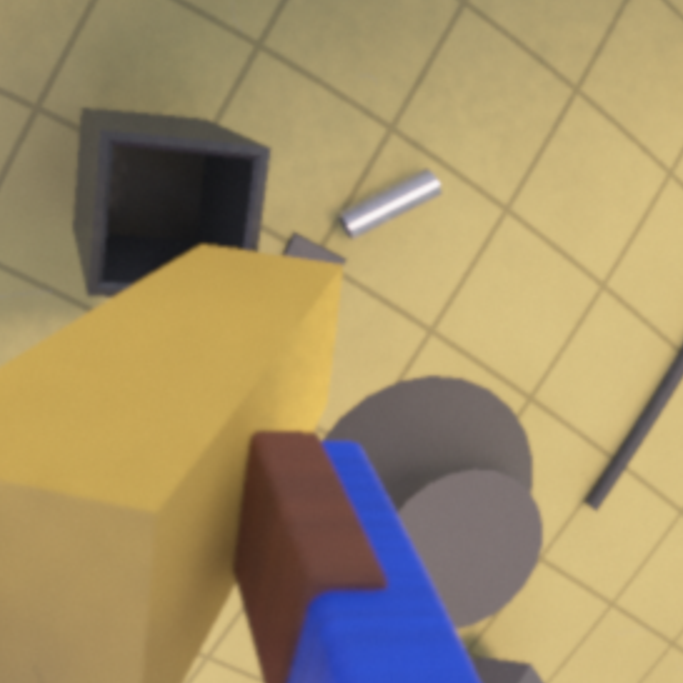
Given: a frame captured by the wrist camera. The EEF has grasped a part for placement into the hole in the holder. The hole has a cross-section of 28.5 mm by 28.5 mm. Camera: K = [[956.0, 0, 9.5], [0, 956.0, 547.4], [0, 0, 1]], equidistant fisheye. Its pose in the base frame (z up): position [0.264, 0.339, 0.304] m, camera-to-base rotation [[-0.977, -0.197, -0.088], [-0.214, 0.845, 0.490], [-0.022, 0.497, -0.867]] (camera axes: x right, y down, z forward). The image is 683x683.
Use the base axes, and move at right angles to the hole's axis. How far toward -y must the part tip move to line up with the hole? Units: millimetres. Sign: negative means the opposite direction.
+13.2
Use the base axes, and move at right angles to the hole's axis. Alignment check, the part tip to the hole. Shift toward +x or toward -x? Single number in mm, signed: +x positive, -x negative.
+19.6
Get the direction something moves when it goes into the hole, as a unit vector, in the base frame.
[0.00, 0.00, -1.00]
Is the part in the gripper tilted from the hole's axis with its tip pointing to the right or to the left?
right
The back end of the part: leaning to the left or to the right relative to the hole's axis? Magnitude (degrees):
left, 25 degrees
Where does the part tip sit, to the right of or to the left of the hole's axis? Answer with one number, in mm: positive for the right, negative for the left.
+16.4
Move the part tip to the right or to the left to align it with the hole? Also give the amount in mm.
left, 16.4 mm
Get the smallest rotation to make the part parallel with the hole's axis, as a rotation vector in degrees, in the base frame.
[5, -24, 0]
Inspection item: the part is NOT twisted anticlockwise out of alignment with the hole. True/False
False
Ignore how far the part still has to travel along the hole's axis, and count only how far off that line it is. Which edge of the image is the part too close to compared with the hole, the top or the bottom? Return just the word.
bottom
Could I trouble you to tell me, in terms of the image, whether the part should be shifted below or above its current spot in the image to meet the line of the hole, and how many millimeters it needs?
Above, 17.1 mm
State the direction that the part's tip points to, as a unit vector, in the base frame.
[-0.41, -0.08, -0.91]
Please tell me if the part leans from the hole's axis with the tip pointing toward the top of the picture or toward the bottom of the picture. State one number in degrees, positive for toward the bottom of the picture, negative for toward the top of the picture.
+1
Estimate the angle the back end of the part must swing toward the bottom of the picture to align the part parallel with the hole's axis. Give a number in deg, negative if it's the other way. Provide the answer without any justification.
+1
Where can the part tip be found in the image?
[265, 323]
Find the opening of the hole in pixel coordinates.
[178, 221]
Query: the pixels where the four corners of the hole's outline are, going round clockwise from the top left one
[113, 145], [255, 159], [238, 295], [102, 283]
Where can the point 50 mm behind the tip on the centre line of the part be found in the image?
[197, 400]
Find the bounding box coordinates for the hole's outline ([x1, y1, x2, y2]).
[102, 145, 255, 295]
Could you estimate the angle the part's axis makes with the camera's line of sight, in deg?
18 degrees
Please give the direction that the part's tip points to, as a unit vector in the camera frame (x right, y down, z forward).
[0.44, -0.44, 0.78]
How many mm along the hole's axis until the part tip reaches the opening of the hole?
Unclear from nearly end-on: about 0 to 17 mm. A look from the side would help.
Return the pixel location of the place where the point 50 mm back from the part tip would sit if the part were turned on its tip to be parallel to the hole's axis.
[339, 421]
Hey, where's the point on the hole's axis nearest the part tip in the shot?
[189, 234]
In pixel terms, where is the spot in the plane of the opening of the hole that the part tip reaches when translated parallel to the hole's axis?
[251, 305]
